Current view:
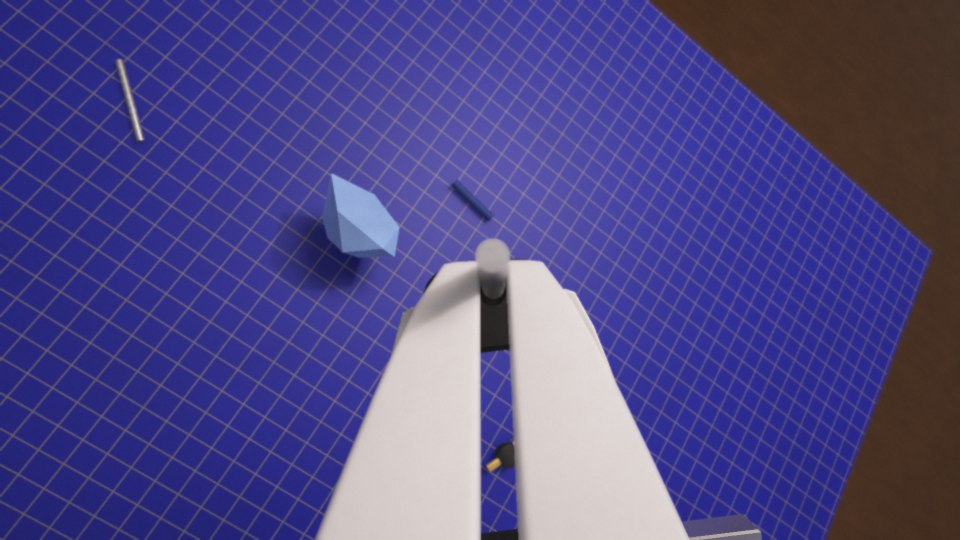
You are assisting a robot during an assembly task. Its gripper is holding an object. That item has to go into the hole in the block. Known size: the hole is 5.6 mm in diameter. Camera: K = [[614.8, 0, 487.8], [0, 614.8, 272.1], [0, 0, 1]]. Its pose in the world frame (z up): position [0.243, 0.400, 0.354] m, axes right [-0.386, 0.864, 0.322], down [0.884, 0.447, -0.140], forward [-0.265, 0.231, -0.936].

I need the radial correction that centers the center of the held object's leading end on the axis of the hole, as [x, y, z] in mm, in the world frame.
[0.1, -0.2, -0.1]
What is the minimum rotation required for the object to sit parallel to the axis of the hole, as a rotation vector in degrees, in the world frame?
[0, 0, 0]
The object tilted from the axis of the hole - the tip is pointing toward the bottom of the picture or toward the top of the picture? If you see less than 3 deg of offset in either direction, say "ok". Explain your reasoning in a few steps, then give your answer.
Tip at x=493, y=288
30 mm back along its center line: x=493, y=269
If it were straight, that would be at x=493, y=270
The difference has a component of 0.4 px toward the top of the picture
At about 6.93 px/mm, that's 0.4 / 6.93 = 0.1 mm
Its rear end leans asin(0.1 / 30) = 0° that way
So: ok
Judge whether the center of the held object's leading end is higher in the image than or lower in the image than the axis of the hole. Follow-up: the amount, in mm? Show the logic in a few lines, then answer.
Tip at x=493, y=288, hole at x=492, y=292
Gap along the axis ≈ 11.3 mm
Pushed straight in, it lands at x=493, y=292
Its miss has a component of 0.2 px toward the bottom of the picture
Scale that way ≈ 4.75 px/mm
Offset = 0.2 / 4.75 = 0.0 mm
So: 0.0 mm
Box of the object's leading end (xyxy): [482, 277, 504, 298]
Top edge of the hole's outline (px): x=492, y=279
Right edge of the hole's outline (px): x=505, y=292
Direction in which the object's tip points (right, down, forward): [0.01, 0.11, 0.99]
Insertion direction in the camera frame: [0.01, 0.11, 0.99]
